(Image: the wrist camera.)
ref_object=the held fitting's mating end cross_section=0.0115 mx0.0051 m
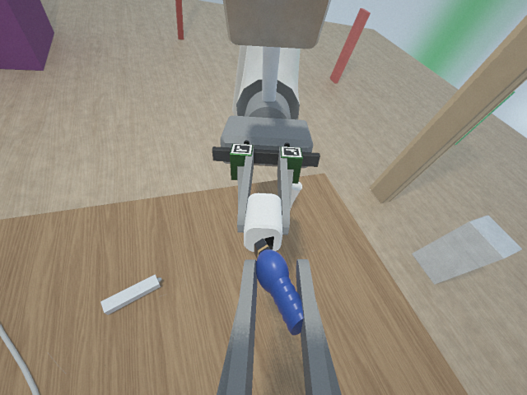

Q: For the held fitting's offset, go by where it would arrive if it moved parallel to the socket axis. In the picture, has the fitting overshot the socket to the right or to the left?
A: It has overshot to the left.

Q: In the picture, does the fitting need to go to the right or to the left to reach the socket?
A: It needs to go to the right.

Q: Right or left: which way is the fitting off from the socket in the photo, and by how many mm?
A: Left, 5 mm

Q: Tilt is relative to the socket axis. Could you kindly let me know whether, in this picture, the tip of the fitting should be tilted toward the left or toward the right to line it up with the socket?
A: The tip should be tilted toward the right.

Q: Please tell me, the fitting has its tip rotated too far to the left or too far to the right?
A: Too far to the left.

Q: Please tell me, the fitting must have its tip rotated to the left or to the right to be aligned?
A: To the right.

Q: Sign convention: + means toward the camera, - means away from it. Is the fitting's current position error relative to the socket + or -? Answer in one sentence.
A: The error is +.

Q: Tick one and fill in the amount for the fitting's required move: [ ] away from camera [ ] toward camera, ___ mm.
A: Away from camera, 8 mm
